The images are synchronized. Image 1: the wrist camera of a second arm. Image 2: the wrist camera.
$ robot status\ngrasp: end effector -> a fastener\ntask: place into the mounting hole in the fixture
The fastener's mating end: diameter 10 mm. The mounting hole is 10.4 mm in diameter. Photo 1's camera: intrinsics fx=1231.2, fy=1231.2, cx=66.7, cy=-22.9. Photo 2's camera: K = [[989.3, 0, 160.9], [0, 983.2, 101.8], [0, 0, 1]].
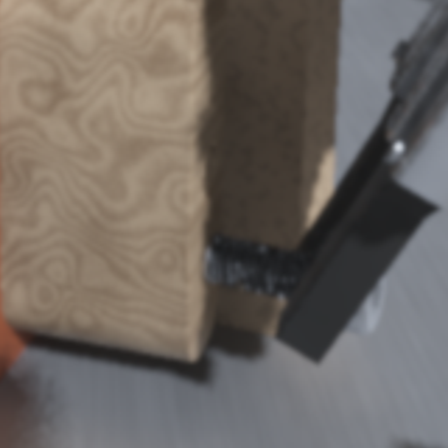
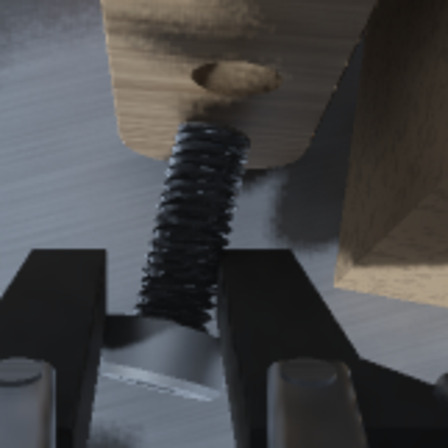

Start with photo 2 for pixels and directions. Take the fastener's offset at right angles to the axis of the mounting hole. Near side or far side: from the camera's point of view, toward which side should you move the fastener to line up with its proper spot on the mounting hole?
Near side
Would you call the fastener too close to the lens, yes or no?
No
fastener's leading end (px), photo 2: (214, 133)
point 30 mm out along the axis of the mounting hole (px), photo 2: (217, 349)
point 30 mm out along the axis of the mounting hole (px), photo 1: (367, 193)
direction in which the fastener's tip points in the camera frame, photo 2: [0.23, -0.92, 0.32]
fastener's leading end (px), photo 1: (212, 256)
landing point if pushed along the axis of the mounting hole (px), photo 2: (215, 124)
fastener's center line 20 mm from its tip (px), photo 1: (311, 279)
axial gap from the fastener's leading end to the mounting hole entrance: 1 mm
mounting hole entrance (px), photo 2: (236, 79)
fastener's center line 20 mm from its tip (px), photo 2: (179, 284)
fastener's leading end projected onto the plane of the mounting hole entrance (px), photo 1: (206, 255)
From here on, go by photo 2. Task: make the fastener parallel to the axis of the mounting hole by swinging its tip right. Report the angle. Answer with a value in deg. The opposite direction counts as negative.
-8.2
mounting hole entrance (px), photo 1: (209, 172)
